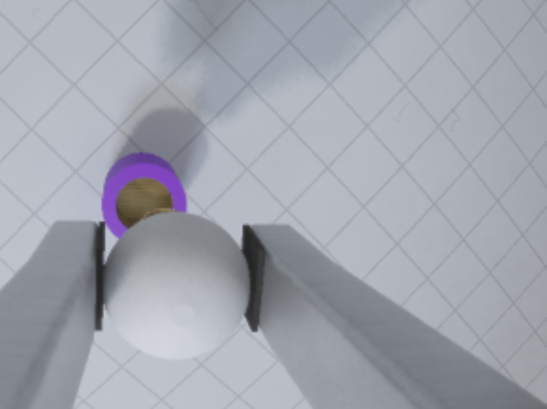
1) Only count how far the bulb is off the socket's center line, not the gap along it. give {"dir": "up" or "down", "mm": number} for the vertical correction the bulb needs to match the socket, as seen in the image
{"dir": "up", "mm": 1.4}
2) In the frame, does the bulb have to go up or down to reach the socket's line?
It has to go up in the frame.
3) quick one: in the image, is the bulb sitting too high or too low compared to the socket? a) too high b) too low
b
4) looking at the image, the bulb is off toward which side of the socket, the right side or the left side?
the right side
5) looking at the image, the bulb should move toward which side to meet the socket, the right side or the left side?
the left side
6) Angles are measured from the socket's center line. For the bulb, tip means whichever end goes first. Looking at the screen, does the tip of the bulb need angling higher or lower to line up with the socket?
Lower
